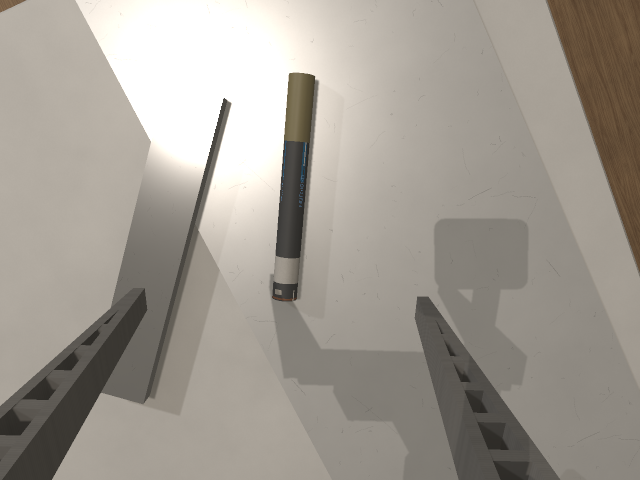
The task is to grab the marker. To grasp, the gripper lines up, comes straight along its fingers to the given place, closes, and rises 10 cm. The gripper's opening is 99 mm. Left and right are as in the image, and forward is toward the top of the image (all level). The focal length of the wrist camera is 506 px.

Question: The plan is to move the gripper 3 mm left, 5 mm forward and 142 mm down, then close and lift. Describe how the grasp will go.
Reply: It's held firmly, and lifts cleanly.

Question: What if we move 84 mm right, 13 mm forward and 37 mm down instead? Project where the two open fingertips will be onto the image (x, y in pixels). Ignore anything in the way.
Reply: [367, 246] and [594, 253]

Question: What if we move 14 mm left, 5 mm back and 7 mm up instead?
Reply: [101, 318] and [380, 326]

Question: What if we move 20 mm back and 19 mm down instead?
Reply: [164, 334] and [405, 341]

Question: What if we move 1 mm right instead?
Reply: [150, 299] and [419, 307]

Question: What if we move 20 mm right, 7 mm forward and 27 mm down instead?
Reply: [215, 265] and [451, 273]

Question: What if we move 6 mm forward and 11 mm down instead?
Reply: [154, 275] and [411, 283]

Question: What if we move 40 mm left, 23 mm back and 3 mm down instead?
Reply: [44, 357] and [306, 365]

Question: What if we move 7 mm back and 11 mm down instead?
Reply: [156, 308] and [409, 316]
